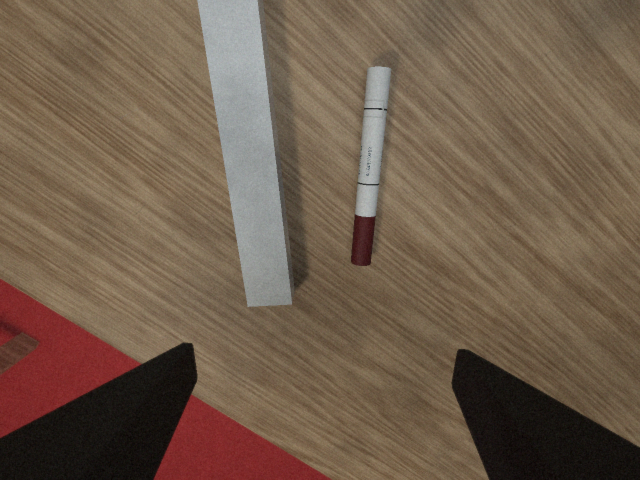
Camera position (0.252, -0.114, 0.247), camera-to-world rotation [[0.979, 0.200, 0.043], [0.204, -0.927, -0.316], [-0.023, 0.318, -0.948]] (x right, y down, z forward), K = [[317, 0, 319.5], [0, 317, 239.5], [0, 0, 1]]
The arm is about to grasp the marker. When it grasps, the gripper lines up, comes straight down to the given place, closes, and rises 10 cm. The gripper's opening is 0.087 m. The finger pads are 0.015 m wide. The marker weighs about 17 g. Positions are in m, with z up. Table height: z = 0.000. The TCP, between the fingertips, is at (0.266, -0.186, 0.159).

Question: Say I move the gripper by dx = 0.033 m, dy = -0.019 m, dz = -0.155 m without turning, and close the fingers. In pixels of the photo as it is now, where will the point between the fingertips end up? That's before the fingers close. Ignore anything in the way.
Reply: (360, 259)

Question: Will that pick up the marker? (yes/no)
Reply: yes

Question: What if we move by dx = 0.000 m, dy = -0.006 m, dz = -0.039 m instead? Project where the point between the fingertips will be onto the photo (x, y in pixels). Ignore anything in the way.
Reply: (322, 316)

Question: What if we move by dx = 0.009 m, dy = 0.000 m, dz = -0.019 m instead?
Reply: (346, 334)

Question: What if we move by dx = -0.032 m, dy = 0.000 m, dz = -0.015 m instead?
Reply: (241, 321)

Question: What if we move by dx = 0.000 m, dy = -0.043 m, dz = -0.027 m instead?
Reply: (305, 397)

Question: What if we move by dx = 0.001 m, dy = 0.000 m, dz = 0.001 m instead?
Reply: (326, 365)

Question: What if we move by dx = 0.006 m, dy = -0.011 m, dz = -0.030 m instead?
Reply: (333, 339)

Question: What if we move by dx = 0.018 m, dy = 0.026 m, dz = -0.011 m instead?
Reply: (391, 289)

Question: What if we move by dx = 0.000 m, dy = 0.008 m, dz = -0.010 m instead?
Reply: (328, 326)
